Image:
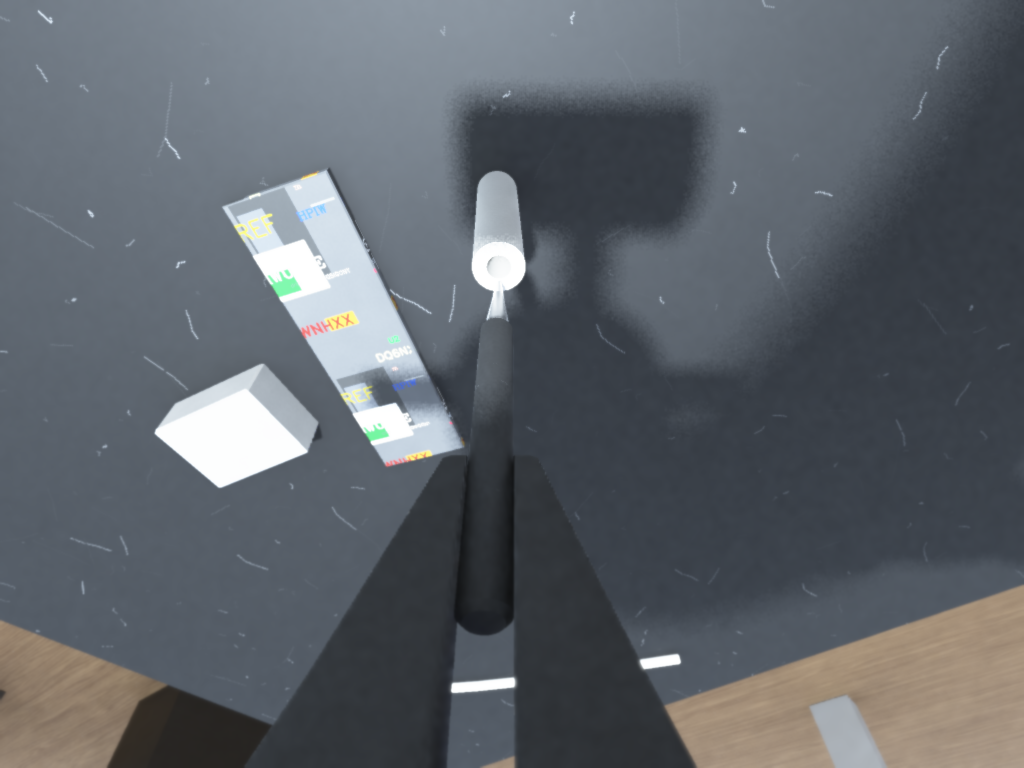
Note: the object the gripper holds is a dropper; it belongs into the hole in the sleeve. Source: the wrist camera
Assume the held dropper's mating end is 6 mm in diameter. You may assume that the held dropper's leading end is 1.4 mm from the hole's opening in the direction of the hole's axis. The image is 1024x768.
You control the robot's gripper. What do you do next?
Shift the dropper 4 mm toward the camera. Then slide it straight in.
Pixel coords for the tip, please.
[499, 282]
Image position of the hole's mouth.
[498, 267]
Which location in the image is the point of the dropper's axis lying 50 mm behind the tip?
[494, 393]
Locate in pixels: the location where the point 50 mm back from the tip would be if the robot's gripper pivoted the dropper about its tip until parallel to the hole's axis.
[501, 398]
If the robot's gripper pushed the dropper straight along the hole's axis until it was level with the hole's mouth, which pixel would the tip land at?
[498, 280]
